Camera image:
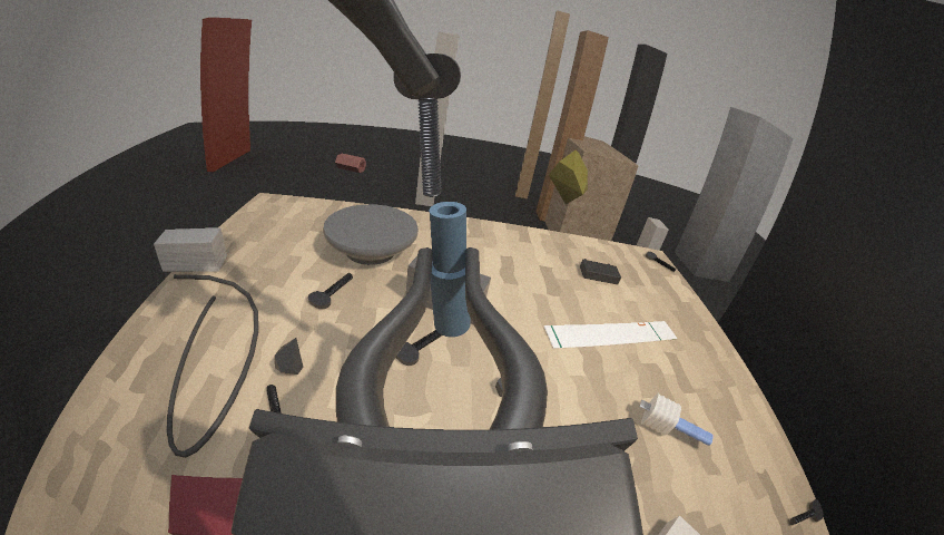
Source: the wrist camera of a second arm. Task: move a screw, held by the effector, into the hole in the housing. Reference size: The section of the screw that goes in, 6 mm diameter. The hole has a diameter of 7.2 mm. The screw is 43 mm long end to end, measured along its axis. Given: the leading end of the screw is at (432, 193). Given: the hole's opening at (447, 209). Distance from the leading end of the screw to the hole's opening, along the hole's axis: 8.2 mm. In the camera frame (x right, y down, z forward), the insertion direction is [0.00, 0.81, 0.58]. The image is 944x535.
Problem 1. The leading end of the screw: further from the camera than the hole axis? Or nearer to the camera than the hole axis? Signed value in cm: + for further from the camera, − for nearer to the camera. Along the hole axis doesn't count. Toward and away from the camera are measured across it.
-0.5
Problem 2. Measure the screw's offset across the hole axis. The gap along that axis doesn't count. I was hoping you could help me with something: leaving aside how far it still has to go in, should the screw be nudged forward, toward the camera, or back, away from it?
back
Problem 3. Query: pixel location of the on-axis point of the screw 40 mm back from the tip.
(426, 63)
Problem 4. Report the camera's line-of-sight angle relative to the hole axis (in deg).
63.5°
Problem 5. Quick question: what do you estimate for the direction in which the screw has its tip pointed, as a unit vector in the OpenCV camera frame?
[0.00, 0.81, 0.58]
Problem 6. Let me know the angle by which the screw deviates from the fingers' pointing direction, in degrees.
30.8°
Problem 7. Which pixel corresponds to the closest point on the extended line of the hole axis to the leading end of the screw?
(447, 187)
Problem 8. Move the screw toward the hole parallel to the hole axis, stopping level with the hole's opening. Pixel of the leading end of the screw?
(433, 216)
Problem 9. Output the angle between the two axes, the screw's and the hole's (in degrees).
0.0°
